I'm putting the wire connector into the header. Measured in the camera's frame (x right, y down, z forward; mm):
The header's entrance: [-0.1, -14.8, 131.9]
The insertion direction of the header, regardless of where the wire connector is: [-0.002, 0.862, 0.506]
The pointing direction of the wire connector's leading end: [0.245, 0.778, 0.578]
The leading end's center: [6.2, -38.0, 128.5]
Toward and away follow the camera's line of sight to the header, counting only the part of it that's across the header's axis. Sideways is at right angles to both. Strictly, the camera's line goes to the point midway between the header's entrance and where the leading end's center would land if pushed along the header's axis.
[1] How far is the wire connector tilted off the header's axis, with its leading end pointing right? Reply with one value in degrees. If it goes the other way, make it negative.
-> +14
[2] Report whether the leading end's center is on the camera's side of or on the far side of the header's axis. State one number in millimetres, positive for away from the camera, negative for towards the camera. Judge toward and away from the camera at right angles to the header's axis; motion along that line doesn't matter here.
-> +9
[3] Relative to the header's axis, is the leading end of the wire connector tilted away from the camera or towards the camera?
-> away
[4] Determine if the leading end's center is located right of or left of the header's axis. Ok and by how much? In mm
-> right, 6 mm
